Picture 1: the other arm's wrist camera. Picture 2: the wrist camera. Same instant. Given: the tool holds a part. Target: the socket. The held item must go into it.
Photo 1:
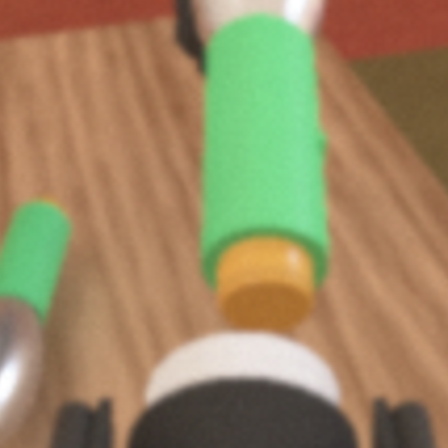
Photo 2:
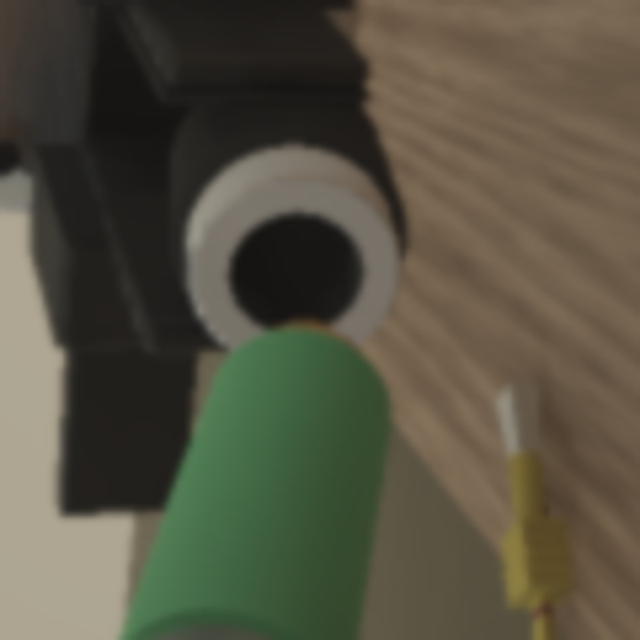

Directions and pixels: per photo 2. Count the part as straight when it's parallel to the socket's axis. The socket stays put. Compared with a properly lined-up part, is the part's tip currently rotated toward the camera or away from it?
The tip is rotated 3° away from the camera.
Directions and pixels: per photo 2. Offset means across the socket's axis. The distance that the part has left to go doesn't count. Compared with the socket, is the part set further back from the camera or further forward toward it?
Further back
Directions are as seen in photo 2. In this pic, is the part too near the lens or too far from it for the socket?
Too far
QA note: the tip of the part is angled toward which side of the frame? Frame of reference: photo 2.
Right
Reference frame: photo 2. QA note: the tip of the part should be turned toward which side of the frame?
Left
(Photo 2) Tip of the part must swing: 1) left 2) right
1
